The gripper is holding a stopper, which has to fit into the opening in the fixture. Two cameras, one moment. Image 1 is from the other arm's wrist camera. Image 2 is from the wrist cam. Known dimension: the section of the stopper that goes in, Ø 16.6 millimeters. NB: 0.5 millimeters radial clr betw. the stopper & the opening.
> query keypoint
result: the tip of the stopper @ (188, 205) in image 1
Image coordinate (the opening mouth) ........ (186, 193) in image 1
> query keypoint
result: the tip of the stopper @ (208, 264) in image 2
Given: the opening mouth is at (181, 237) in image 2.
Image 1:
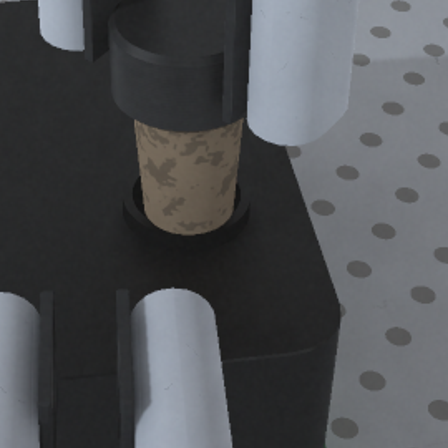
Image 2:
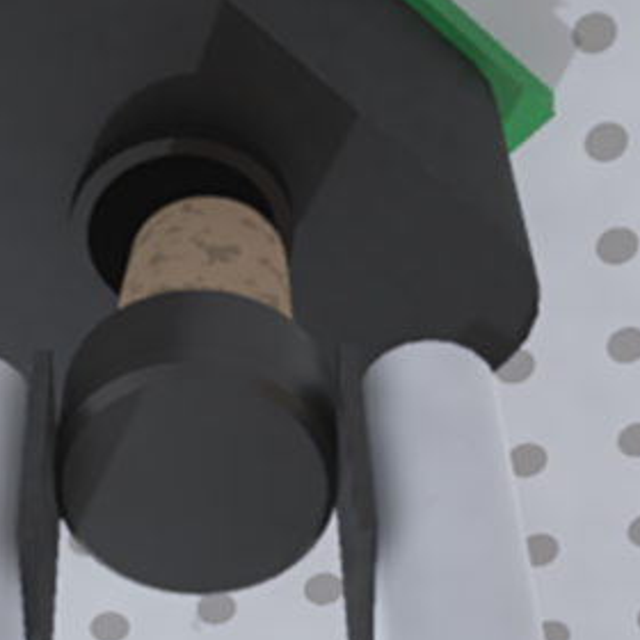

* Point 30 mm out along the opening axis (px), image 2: (182, 426)
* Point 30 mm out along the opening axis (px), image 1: (190, 40)
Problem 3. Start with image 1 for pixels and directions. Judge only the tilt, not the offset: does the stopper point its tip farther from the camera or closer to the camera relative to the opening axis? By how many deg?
Closer, 2.2 deg
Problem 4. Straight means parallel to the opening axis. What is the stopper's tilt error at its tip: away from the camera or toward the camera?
The tip is off by 2.2° toward the camera.
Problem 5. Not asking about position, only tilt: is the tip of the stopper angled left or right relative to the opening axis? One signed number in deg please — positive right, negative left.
1.4
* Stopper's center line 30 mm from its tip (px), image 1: (188, 47)
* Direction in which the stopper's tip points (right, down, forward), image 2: [0.05, -0.52, 0.85]
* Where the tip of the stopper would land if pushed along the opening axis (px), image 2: (208, 261)
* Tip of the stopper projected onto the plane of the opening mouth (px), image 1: (188, 208)
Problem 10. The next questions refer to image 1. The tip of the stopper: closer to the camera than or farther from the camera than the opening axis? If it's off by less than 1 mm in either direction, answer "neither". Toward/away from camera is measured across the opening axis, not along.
Closer
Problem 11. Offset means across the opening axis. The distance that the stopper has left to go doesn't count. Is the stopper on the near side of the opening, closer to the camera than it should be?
Yes
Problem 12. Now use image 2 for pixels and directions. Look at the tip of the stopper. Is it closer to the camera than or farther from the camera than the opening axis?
Farther
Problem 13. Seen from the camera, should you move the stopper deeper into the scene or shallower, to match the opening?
Shallower
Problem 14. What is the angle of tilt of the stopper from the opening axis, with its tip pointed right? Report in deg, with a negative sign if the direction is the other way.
2.4
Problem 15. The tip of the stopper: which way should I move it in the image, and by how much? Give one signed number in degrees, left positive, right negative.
2.4°
